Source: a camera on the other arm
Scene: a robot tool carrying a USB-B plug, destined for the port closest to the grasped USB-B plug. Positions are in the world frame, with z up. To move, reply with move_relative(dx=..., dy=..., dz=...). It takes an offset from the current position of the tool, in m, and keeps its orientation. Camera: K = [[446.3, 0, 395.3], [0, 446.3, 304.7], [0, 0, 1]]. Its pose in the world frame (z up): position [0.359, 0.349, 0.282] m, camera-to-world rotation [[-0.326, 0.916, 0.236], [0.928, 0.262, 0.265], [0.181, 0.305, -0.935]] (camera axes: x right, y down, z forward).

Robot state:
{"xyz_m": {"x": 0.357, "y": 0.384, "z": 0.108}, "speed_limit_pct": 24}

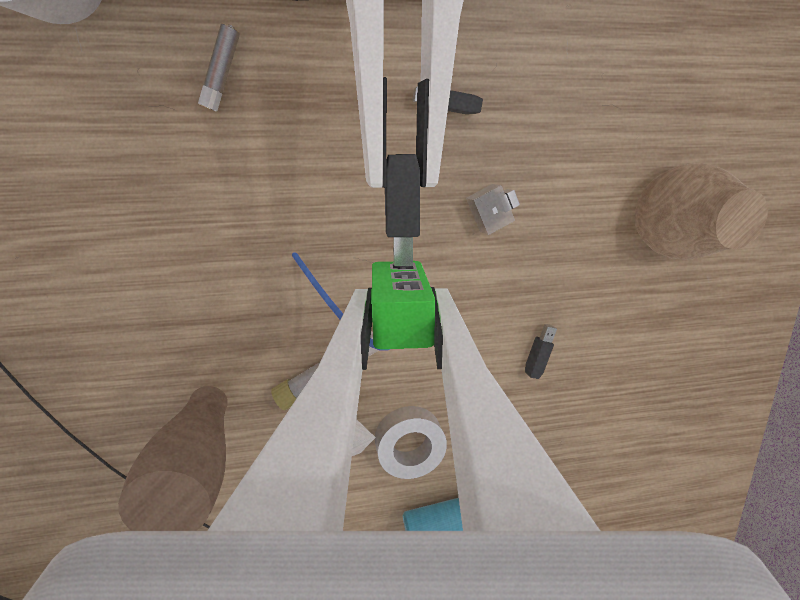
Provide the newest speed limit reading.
24%

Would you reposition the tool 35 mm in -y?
move_relative(dx=0.000, dy=-0.035, dz=0.000)
